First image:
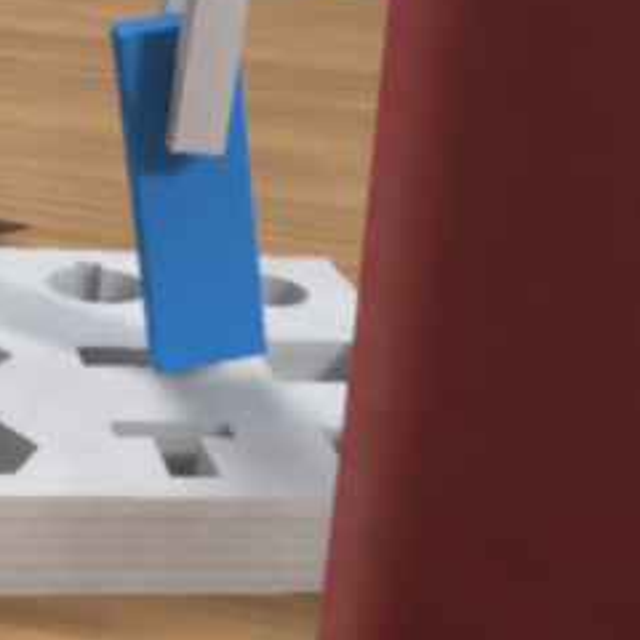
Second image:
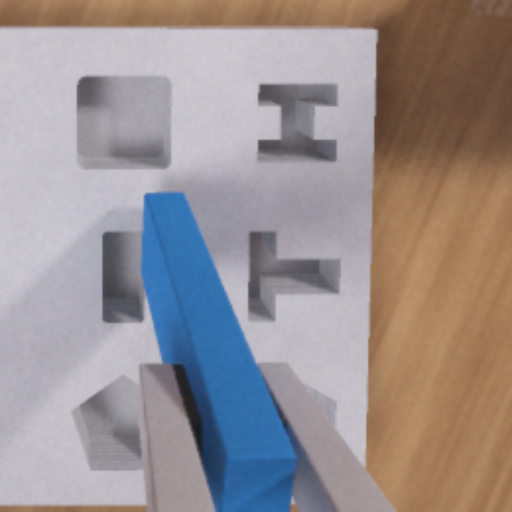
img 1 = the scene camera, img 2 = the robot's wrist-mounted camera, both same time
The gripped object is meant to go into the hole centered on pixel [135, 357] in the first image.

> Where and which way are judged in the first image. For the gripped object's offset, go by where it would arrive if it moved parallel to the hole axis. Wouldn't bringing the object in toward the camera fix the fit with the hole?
No

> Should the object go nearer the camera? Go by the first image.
No

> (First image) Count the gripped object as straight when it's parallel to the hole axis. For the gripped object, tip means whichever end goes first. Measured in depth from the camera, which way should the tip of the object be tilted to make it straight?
Toward the camera

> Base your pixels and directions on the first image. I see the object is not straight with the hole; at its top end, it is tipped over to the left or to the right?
It is tipped to the left.

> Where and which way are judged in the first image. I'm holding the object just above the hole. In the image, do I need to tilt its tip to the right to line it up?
No

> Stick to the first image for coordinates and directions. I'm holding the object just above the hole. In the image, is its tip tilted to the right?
Yes

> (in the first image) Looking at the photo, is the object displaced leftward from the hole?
No

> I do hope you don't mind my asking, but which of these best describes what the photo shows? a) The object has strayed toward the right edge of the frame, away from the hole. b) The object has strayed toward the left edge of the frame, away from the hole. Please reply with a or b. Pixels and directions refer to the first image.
a
